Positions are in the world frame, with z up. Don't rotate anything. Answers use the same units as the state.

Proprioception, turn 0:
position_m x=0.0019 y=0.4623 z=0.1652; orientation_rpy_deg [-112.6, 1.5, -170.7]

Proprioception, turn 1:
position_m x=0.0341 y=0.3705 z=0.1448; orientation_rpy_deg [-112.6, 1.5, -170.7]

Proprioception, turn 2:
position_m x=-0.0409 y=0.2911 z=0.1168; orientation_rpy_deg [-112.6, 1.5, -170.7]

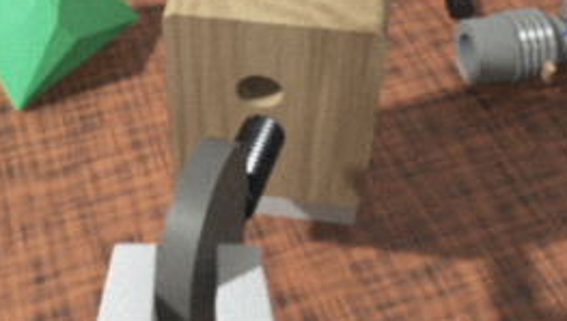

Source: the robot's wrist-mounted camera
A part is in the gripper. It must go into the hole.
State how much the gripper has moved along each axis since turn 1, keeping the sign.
x=-0.0750 y=-0.0794 z=-0.0280
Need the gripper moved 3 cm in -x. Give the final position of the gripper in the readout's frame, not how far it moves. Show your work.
Now at x=-0.0409 y=0.2911 z=0.1168
Move by x=-0.0300 y=0.0000 z=0.0000
x: -0.0409 - 0.0300 = -0.0709
y: 0.2911 + 0.0000 = 0.2911
z: 0.1168 + 0.0000 = 0.1168
=> x=-0.0709 y=0.2911 z=0.1168
